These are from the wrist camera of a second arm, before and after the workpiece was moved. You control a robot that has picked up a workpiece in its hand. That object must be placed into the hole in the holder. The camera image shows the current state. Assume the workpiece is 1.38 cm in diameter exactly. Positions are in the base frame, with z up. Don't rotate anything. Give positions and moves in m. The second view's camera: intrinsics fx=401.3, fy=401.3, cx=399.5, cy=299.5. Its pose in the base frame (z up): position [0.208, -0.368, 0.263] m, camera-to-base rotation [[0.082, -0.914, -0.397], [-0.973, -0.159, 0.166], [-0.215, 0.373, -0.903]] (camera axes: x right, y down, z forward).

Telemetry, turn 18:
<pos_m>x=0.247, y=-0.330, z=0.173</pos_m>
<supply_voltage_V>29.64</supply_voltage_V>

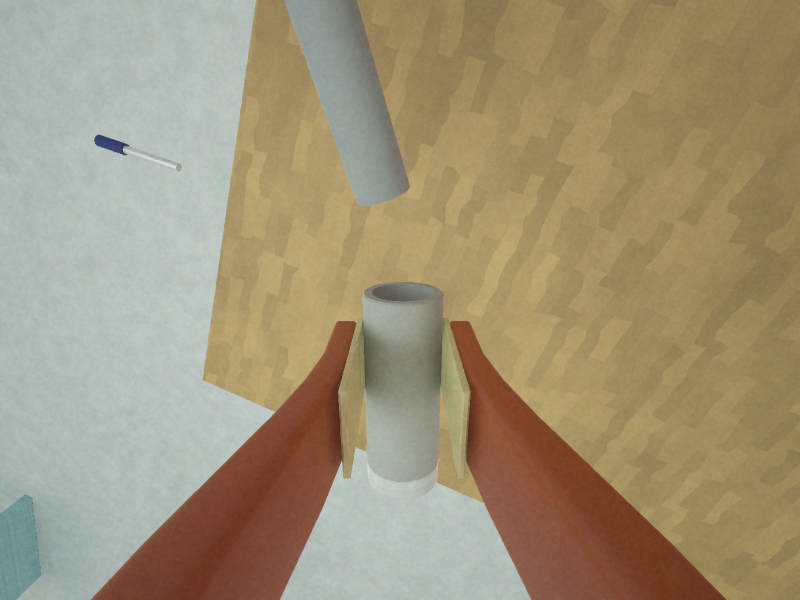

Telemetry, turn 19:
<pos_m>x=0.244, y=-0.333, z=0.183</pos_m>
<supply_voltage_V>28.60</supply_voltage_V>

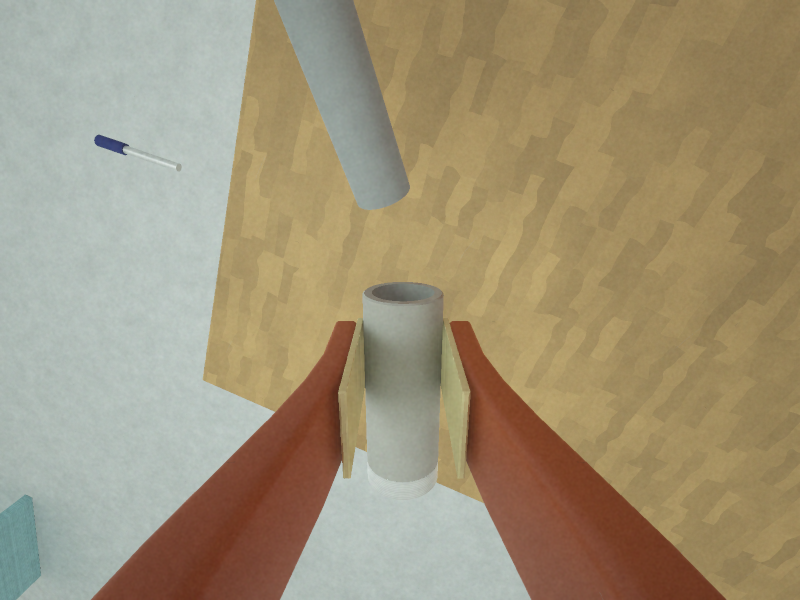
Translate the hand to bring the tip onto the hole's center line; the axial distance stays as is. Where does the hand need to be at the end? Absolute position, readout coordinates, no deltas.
x=0.246, y=-0.340, z=0.194

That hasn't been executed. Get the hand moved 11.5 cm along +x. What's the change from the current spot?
x=0.115, y=0.000, z=0.000
